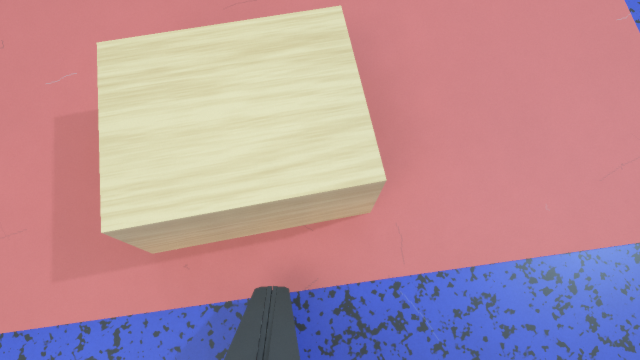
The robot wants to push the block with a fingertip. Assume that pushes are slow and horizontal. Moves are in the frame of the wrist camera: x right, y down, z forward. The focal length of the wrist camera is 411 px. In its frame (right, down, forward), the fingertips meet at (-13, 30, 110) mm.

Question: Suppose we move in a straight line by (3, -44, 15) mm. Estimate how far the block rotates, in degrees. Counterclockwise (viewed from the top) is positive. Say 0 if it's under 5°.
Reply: 24
